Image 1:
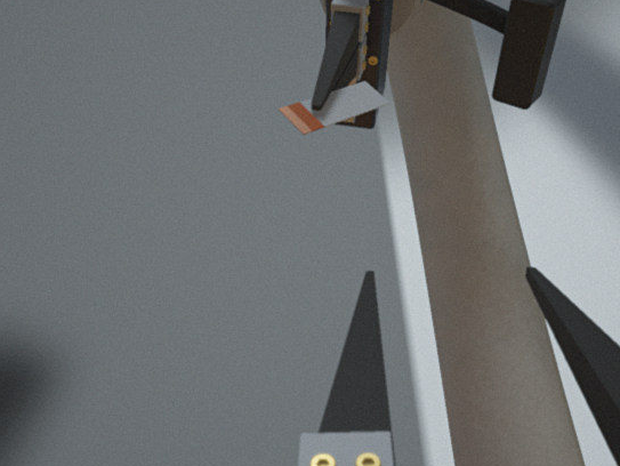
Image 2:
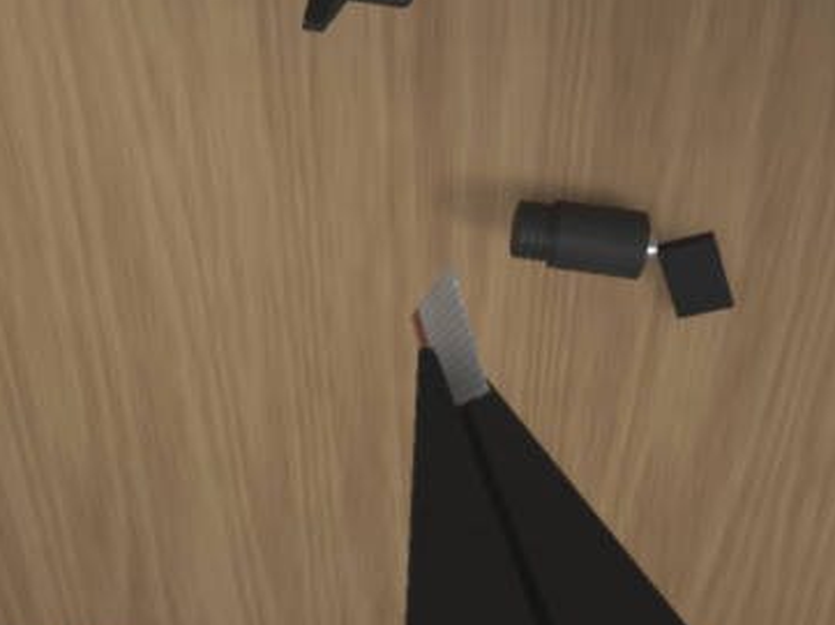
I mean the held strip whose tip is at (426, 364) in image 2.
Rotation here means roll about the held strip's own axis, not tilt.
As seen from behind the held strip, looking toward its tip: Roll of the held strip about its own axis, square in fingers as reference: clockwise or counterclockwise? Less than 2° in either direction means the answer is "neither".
Counterclockwise
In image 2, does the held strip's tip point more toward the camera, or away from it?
Away
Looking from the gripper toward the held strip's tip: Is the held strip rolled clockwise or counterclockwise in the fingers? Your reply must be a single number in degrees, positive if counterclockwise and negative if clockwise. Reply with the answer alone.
12
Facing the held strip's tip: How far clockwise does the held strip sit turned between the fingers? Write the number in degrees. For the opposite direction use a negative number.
12
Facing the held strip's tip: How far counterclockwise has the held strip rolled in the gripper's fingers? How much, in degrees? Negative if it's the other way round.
-12
